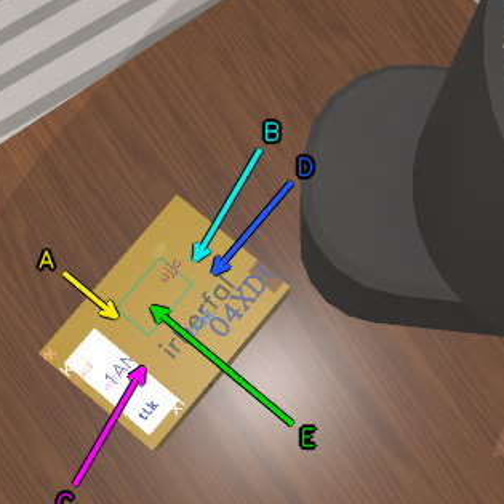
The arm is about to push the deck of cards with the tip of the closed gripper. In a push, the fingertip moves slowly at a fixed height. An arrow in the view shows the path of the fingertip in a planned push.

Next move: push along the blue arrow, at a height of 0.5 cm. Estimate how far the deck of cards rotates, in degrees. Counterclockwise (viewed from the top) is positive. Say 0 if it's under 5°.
0
